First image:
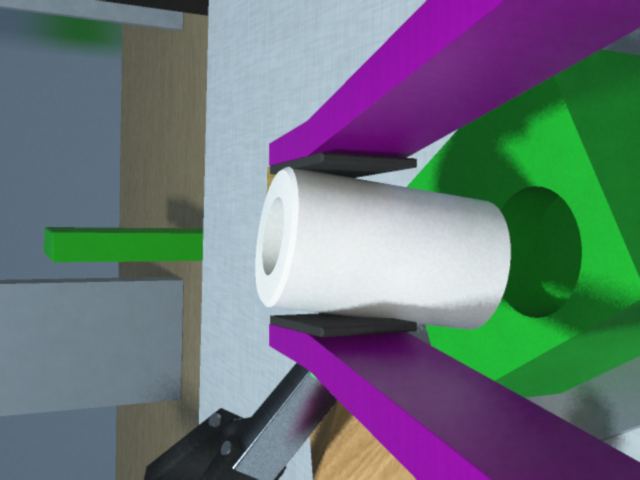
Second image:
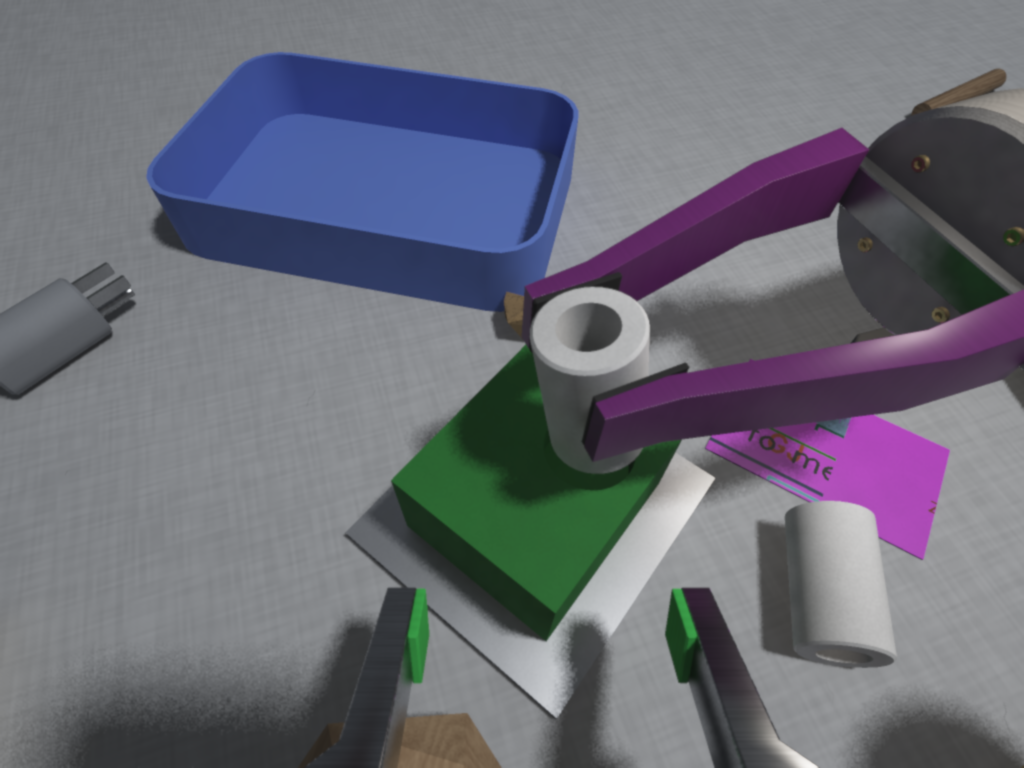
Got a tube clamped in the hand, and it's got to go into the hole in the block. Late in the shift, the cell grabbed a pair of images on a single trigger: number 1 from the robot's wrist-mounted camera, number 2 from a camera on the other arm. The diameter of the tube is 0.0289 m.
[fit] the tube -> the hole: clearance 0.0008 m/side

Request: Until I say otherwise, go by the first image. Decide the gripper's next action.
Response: Swing the tube's tail end 8° toward the bottom of the picture and 7° nearer to the camera, pivoting on its tip. Move the tube 2.8 mm toward the top of the picture and 1.1 mm nearer to the camera. Then push it straight in.
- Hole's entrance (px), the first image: (532, 251)
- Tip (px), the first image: (473, 264)
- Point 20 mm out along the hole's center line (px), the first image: (461, 252)
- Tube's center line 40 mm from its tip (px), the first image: (303, 240)
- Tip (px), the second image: (597, 431)
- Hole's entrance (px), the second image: (589, 447)
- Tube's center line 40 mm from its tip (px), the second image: (590, 344)
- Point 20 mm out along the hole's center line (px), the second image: (597, 415)
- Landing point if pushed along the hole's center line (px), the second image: (591, 455)
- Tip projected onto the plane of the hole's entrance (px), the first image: (529, 264)
